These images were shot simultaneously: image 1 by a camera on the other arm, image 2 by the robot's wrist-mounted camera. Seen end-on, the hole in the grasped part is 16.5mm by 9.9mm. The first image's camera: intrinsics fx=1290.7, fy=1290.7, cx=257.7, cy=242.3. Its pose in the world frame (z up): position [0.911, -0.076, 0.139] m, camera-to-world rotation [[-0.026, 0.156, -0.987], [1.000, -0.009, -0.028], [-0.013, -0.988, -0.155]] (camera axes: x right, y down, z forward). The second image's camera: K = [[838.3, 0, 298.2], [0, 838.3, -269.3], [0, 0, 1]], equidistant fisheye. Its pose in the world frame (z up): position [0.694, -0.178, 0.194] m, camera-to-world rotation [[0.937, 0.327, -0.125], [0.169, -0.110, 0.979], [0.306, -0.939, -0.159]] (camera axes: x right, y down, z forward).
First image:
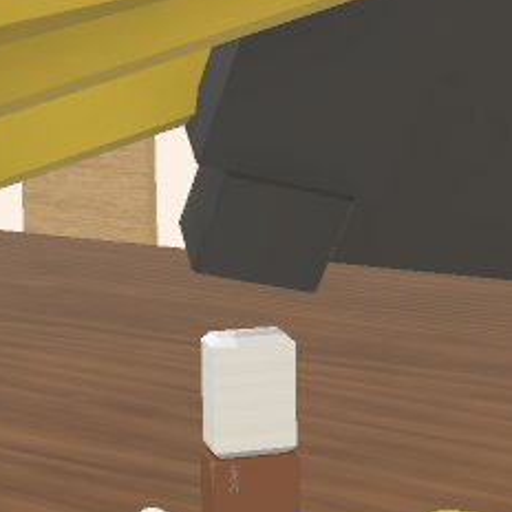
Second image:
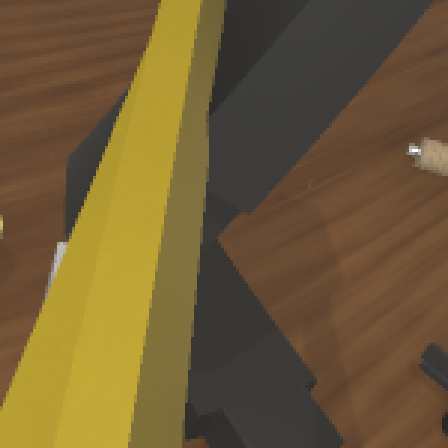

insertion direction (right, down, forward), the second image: [-0.31, 0.94, 0.16]
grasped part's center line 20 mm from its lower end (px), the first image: [282, 164]
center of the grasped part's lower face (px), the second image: [111, 223]
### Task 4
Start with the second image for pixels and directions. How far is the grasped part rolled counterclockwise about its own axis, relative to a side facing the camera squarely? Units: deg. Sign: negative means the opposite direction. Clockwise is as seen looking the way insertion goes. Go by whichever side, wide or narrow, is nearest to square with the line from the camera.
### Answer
22
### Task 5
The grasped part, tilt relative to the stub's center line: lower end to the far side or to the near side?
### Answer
near side
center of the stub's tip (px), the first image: [247, 332]
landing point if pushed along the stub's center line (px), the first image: [247, 335]
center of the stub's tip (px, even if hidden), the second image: [82, 275]
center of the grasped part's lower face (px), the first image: [246, 257]
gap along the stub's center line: 14.6 mm
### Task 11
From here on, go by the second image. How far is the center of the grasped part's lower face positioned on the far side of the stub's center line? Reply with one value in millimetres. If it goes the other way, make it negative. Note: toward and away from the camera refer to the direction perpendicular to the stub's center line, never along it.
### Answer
-0.3
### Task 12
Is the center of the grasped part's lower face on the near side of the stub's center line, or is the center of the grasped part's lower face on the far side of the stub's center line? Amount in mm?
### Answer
near side, 0.3 mm
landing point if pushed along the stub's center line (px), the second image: [94, 280]
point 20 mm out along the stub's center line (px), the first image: [246, 226]
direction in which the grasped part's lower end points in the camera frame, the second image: [-0.63, 0.76, -0.15]
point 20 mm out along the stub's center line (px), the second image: [105, 193]
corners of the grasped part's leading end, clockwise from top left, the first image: [177, 220], [296, 242], [317, 295], [192, 273]
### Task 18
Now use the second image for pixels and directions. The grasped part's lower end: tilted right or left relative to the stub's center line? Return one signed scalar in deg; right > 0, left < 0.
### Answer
-22
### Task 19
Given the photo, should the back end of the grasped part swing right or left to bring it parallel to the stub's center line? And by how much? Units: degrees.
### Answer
left, 22°
